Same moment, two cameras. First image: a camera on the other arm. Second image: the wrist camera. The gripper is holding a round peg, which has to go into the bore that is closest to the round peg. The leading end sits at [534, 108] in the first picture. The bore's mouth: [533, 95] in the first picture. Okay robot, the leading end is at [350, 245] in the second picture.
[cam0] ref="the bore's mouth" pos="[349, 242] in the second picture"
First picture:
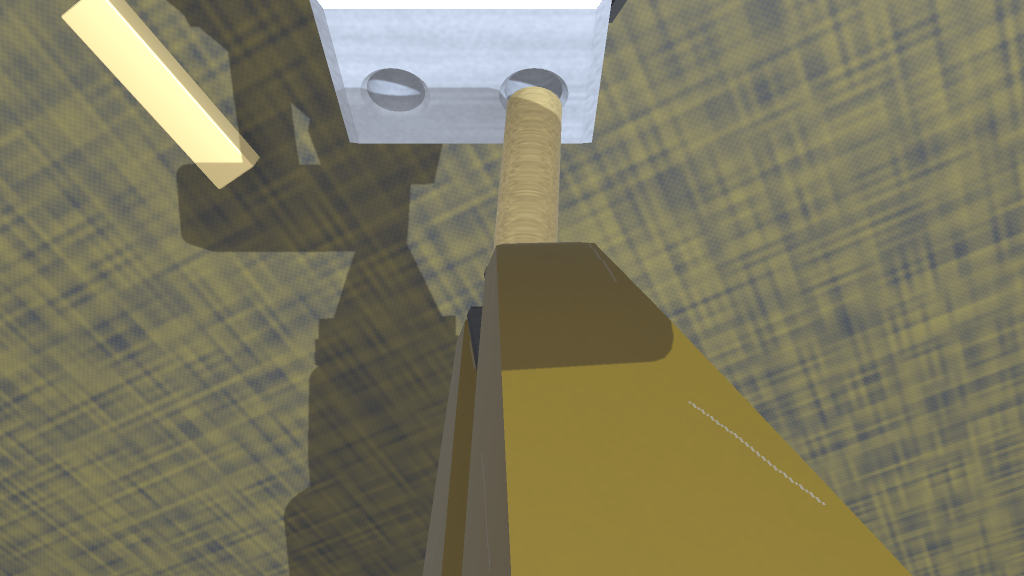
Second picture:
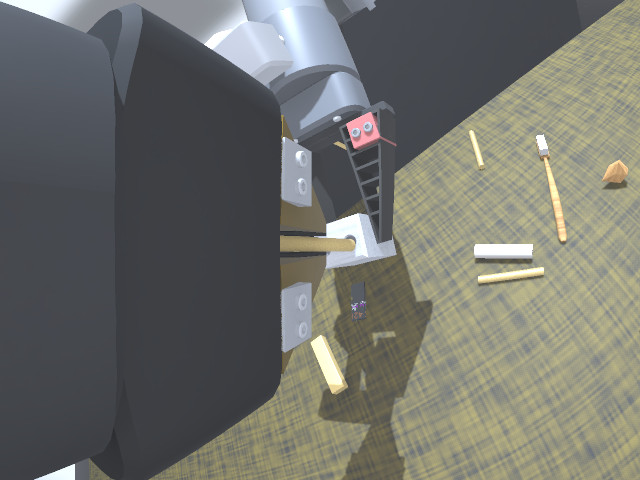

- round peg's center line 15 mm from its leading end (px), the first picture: [528, 203]
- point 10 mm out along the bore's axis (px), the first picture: [534, 159]
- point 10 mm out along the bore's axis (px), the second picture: [339, 242]
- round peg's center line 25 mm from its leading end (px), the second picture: [320, 244]
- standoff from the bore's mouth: 0.4 mm
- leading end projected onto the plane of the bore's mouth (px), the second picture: [350, 245]
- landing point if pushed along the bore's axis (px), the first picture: [534, 105]
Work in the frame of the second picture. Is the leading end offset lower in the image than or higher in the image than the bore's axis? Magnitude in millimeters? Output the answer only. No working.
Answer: lower, 1.7 mm
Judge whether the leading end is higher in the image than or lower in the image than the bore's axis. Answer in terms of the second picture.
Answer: lower
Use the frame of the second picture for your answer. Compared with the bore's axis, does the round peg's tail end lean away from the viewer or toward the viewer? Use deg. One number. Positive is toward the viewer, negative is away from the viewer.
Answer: -4.0
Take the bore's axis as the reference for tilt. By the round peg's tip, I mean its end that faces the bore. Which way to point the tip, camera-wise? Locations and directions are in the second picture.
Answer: Away from the camera.
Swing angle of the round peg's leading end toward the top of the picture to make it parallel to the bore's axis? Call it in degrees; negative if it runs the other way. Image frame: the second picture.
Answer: 1.2
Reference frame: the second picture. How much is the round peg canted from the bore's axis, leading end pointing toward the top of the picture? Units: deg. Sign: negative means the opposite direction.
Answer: -1.2
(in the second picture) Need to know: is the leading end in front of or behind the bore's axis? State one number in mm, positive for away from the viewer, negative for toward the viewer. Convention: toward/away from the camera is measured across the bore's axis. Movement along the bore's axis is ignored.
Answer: -0.6
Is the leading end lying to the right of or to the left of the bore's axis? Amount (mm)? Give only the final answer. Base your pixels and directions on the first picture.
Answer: right, 0.1 mm
